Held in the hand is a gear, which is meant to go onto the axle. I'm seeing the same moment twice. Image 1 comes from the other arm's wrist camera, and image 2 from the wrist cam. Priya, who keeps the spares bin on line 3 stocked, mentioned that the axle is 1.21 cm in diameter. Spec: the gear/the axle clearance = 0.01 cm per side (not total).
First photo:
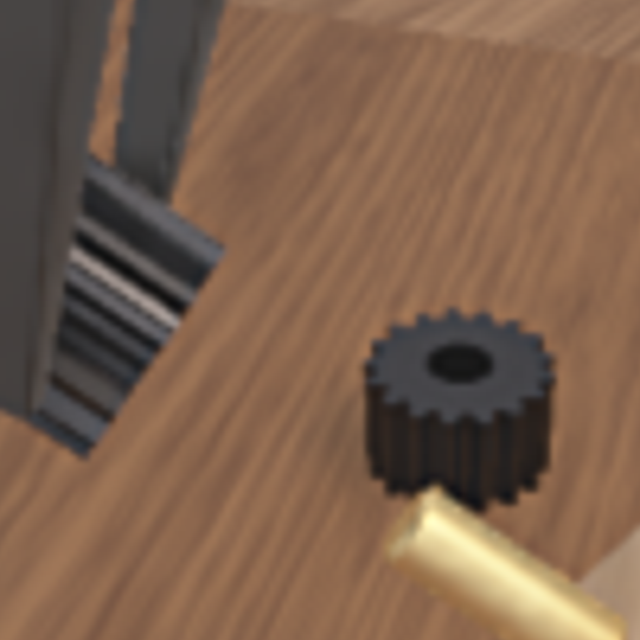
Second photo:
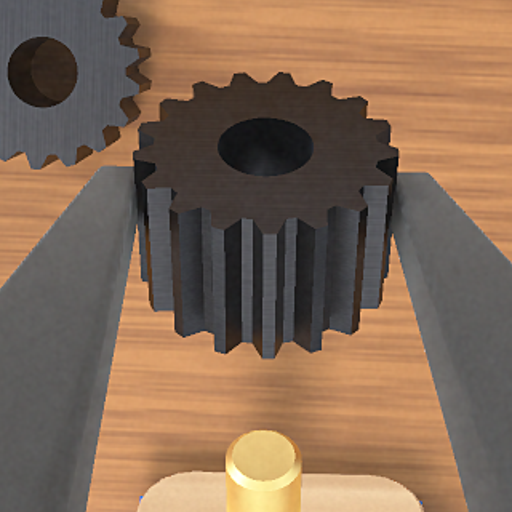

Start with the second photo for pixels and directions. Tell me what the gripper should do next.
It's lined up and straight, so guide it straight on.
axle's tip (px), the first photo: (404, 522)
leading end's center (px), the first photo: (155, 355)
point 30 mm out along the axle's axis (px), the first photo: (220, 398)
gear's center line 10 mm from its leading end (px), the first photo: (90, 311)
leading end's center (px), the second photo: (264, 267)
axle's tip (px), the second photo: (263, 455)
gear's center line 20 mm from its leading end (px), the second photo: (265, 153)
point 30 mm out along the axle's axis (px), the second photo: (264, 320)
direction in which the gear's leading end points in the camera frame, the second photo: [0.00, 0.80, 0.60]
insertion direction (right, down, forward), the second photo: [0.01, 0.80, 0.60]
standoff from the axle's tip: 40 mm
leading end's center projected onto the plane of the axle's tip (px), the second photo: (263, 455)
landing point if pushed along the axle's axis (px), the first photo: (404, 522)
